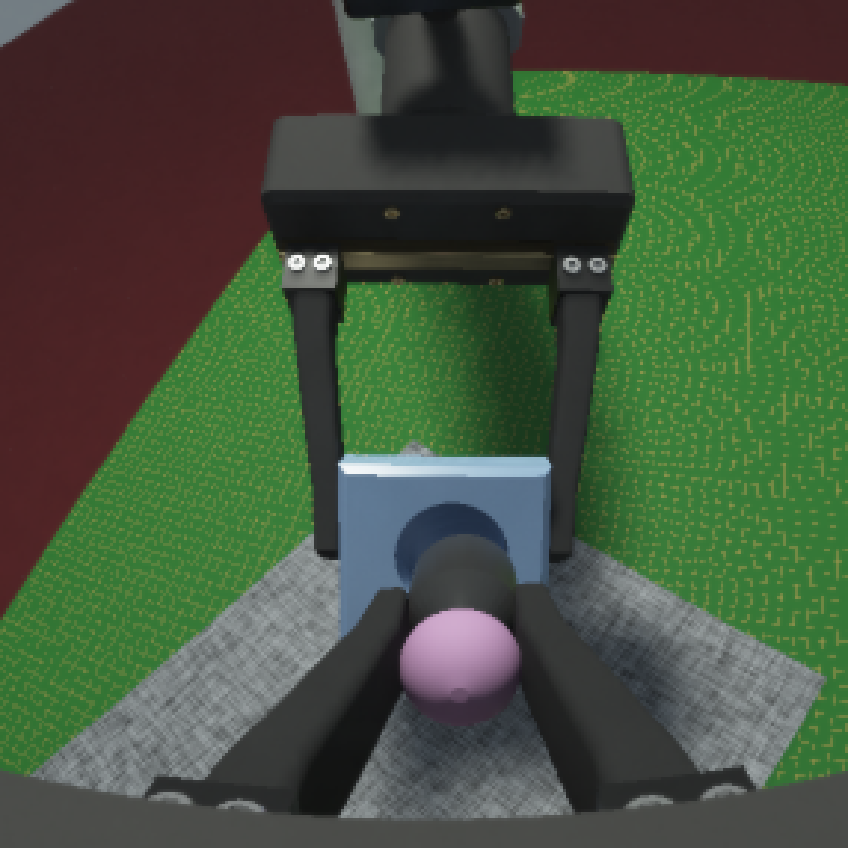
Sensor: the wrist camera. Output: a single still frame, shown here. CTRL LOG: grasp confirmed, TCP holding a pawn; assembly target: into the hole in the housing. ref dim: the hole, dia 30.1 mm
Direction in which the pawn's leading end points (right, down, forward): [0.08, 0.03, 1.00]
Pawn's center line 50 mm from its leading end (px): (460, 671)
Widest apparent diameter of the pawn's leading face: 99 px
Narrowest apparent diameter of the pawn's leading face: 91 px
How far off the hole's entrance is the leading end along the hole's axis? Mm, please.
Can't tell exactly from this far: about 8 to 30 mm. A closer look would settle it.
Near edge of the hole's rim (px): (449, 502)
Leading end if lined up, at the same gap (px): (452, 574)
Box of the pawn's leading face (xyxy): [415, 535, 514, 626]
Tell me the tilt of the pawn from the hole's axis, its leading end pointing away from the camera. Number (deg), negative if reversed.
-1
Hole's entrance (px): (451, 557)
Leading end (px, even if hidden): (464, 581)
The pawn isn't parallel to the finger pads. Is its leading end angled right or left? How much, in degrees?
0°
